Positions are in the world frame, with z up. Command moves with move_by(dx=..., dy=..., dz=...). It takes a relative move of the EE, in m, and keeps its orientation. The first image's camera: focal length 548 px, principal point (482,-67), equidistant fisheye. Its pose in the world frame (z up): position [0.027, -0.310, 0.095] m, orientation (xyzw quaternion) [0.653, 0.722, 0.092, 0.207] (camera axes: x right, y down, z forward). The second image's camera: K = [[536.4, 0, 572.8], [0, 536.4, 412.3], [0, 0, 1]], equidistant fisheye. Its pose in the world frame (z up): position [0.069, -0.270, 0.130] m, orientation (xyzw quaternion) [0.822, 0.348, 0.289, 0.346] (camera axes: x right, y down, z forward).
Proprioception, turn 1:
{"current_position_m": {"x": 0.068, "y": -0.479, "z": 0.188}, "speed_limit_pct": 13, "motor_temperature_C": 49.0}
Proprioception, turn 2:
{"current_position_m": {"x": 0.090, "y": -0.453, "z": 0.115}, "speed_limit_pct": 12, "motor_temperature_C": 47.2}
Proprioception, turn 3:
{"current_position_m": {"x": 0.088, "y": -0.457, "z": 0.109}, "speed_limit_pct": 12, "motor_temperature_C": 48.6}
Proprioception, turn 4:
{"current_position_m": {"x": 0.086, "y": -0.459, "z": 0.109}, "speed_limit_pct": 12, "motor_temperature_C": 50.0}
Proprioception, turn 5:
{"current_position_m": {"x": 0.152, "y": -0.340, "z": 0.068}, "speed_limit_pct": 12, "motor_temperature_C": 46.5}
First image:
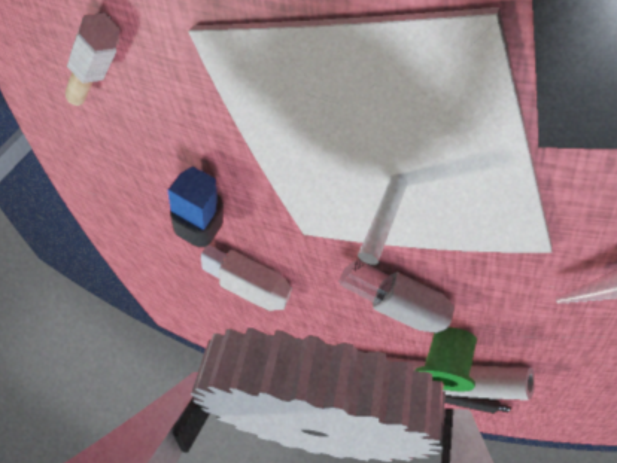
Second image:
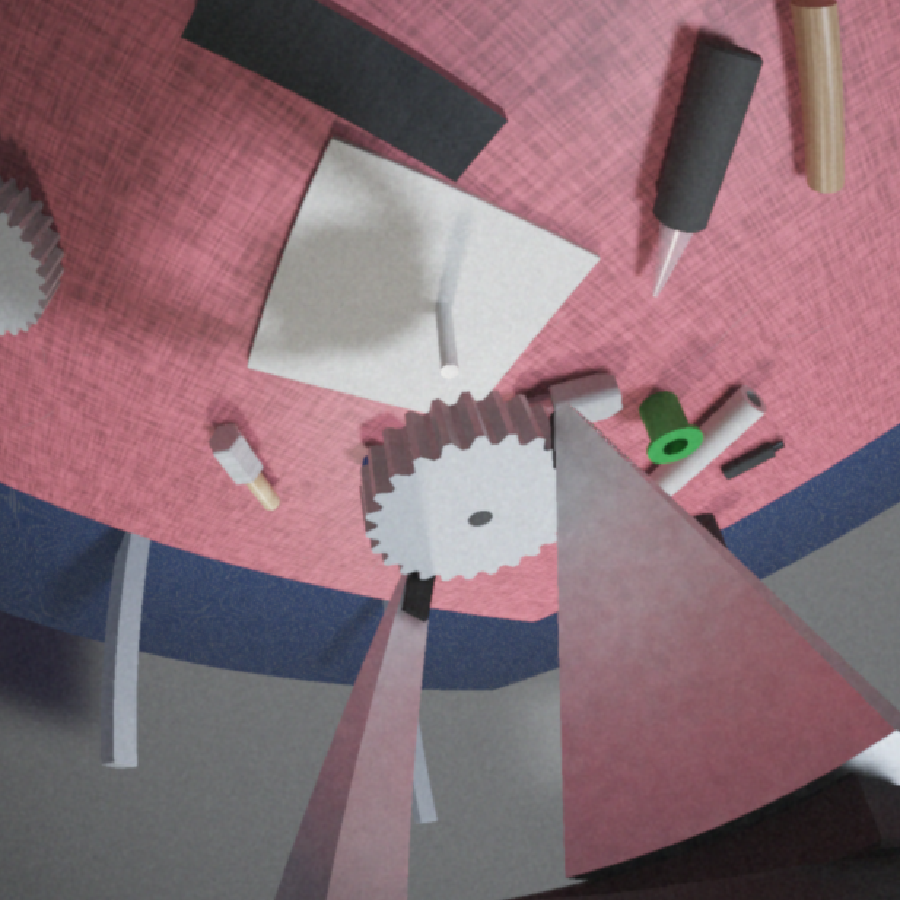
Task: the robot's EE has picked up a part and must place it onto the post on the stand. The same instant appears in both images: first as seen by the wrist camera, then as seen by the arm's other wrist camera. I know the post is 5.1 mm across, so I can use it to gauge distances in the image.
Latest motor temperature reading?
46.5 C

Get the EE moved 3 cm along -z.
move_by(dx=0.000, dy=0.000, dz=-0.030)
